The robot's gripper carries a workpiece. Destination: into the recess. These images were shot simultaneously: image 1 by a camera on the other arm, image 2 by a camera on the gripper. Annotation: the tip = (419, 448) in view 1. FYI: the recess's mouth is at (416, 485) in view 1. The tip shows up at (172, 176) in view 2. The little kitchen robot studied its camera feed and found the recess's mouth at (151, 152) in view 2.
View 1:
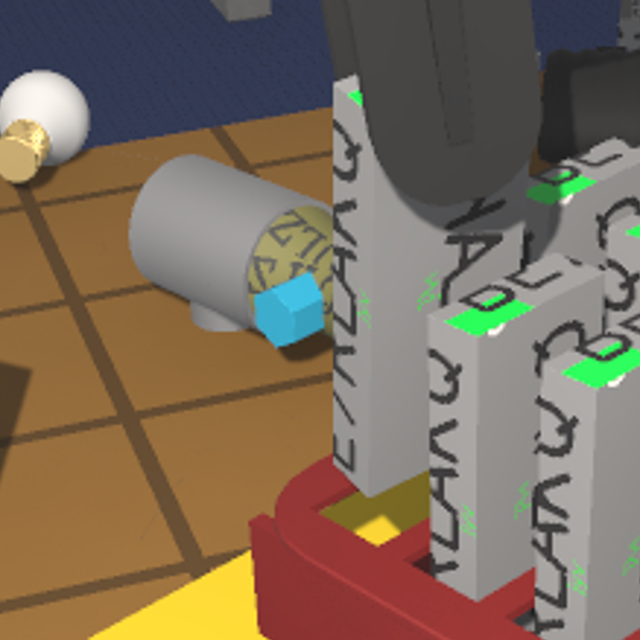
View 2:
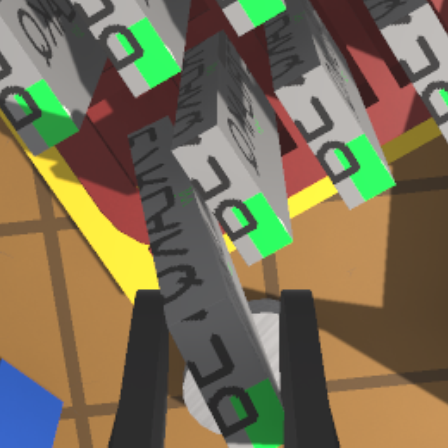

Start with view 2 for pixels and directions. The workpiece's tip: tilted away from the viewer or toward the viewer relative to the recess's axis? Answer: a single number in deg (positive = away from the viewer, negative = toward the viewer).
2.0
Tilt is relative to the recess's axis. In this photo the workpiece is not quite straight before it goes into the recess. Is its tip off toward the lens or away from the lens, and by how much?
Away from the lens, 2.0°
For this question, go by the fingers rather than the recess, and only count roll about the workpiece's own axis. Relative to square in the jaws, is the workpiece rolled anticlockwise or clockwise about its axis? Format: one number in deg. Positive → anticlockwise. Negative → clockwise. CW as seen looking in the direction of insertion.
22.9
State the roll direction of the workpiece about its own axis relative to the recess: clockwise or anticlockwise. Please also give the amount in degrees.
Clockwise, 8.7 degrees
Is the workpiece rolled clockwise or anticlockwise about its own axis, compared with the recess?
Clockwise
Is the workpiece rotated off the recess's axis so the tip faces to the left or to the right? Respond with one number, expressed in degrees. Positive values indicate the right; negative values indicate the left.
-10.7
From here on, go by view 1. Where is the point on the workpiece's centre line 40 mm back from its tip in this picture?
(430, 224)
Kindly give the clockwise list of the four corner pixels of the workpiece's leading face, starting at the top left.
(333, 464), (468, 401), (504, 433), (368, 498)
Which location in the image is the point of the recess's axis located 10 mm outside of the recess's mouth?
(415, 430)
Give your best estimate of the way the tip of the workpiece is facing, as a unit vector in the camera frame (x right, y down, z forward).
[0.02, 0.66, 0.75]
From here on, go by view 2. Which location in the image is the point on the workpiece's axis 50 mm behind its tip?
(216, 325)
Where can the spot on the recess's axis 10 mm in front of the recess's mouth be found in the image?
(147, 174)
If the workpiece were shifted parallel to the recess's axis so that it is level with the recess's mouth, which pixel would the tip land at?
(175, 155)
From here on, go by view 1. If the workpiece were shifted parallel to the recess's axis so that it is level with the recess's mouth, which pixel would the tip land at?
(420, 503)
